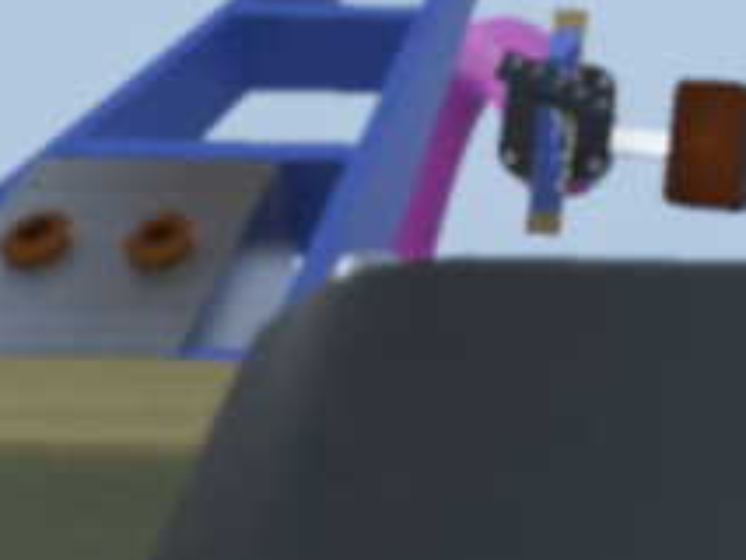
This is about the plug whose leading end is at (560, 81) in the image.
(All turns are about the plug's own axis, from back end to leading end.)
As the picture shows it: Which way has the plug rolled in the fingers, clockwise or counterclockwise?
Clockwise

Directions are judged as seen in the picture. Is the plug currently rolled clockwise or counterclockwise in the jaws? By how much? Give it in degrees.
Clockwise, 19°
